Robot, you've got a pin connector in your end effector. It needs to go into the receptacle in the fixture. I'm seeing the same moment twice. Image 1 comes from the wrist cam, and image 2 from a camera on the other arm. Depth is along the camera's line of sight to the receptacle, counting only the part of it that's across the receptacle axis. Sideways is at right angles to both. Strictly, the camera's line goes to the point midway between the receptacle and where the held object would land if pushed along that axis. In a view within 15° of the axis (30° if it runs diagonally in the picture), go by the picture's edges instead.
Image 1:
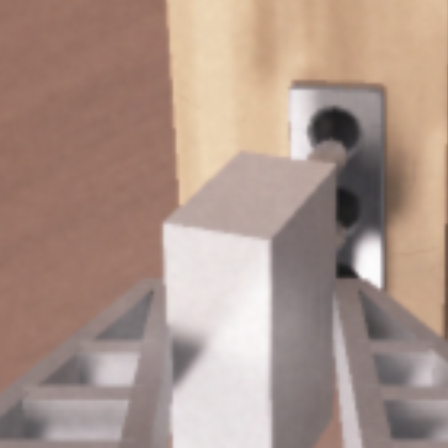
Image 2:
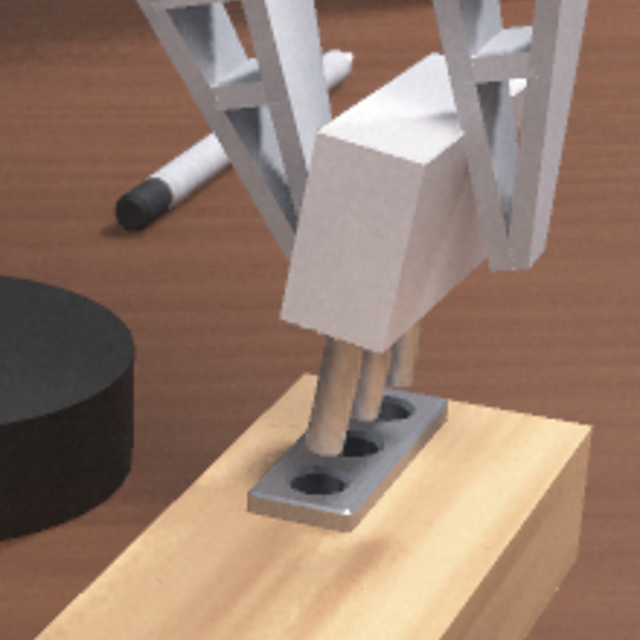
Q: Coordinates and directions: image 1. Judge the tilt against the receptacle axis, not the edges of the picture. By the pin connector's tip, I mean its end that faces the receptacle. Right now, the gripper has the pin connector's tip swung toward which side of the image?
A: Right
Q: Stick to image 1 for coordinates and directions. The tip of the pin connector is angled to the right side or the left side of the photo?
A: It is angled to the right side.
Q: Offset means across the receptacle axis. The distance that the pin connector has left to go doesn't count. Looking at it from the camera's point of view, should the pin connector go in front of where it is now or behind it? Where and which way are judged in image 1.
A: front
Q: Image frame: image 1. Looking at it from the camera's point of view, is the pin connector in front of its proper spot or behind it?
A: behind
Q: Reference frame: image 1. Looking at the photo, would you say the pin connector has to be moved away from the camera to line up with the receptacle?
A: No
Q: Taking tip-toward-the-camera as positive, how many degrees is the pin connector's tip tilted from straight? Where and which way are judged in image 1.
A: 4 degrees
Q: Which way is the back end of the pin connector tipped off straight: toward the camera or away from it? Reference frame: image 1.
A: The back end is tipped away from the camera.
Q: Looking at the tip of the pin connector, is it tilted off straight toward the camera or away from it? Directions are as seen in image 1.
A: Toward
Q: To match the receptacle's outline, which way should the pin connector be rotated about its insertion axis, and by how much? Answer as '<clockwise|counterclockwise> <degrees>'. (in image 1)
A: counterclockwise 2
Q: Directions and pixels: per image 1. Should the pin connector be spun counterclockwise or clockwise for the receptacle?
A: Counterclockwise
